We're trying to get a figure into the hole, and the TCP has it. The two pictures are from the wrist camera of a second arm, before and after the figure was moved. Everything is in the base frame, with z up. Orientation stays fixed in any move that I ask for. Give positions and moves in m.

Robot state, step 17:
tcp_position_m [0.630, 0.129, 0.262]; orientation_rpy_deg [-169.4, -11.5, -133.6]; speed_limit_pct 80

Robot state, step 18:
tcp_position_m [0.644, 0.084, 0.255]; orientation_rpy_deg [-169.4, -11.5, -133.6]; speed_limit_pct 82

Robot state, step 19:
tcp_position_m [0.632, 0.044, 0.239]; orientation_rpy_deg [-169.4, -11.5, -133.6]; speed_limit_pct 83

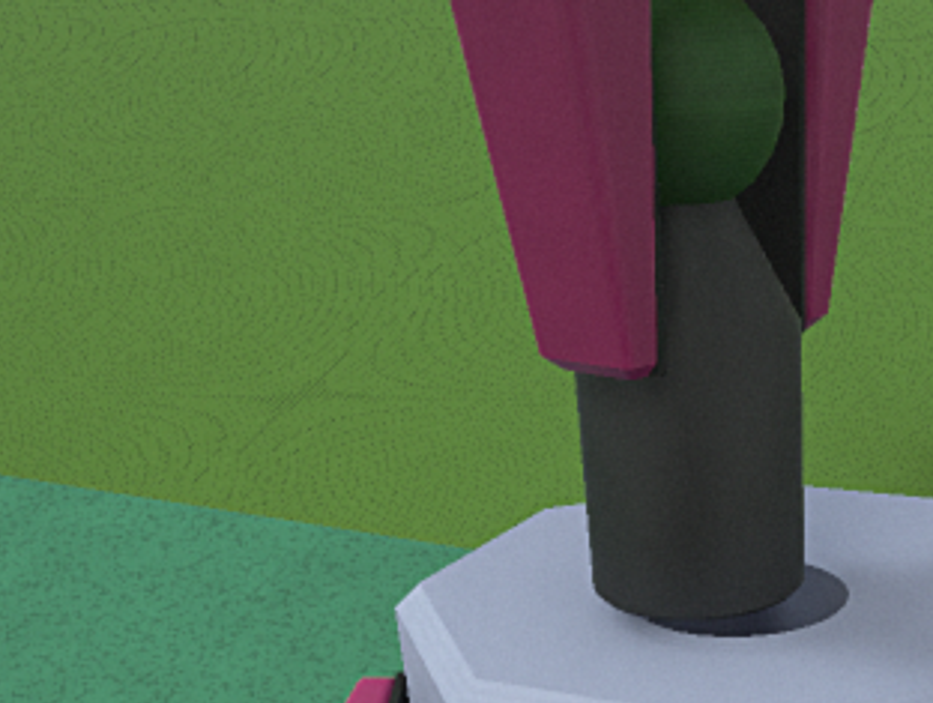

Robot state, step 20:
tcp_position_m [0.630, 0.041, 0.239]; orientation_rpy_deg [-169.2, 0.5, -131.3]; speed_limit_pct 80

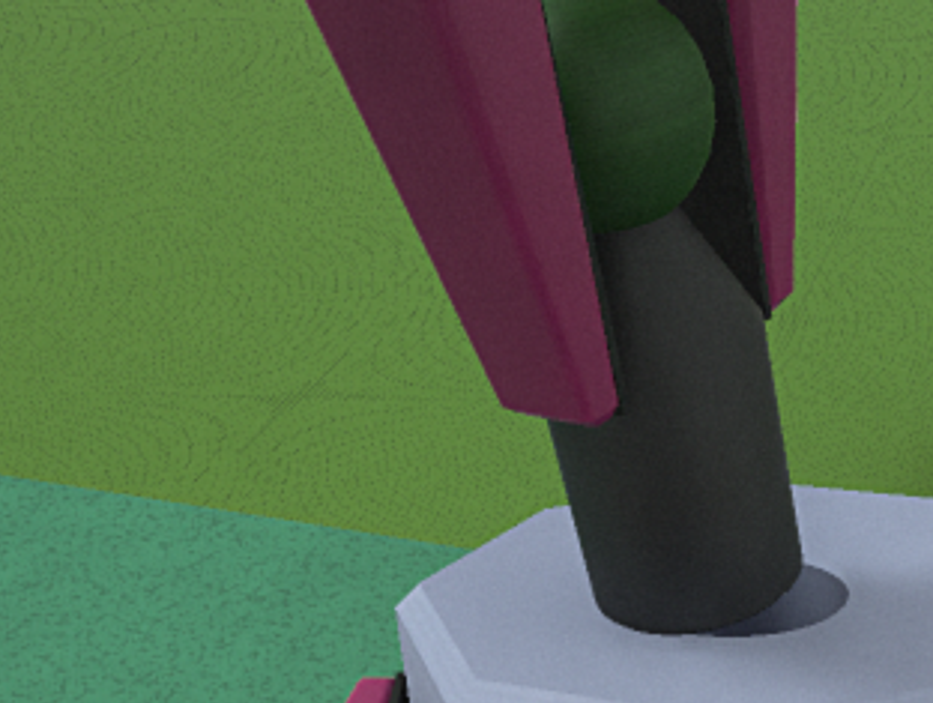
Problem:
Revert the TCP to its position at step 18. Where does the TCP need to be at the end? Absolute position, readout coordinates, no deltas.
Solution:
[0.644, 0.084, 0.255]
